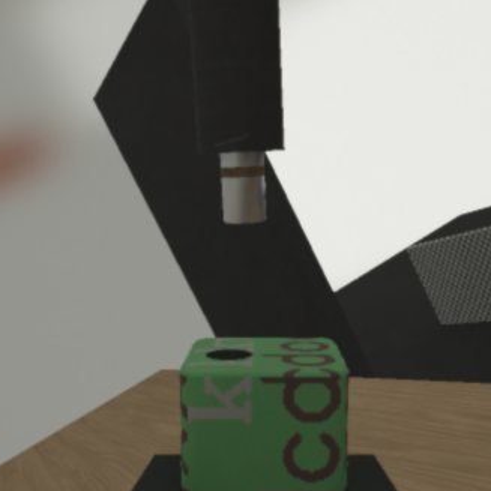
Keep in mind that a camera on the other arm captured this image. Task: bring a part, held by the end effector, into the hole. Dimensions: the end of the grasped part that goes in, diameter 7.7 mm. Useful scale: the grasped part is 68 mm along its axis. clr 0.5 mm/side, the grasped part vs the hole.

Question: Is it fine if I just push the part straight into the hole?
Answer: Not yet. Tilt the part's rear end 3 deg right and 4 deg away from the camera, pivoting on its tip. Shift the part 3.1 mm left and 1.8 mm towards the camera. Then push it straight in.
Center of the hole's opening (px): [229, 354]
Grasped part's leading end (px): [245, 221]
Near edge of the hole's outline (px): [229, 360]
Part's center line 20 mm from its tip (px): [239, 108]
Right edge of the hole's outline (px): [253, 354]
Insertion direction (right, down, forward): [0.00, 0.99, 0.13]
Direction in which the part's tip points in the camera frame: [0.05, 0.98, 0.20]
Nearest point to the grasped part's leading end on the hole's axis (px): [228, 221]
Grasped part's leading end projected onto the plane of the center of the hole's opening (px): [245, 352]
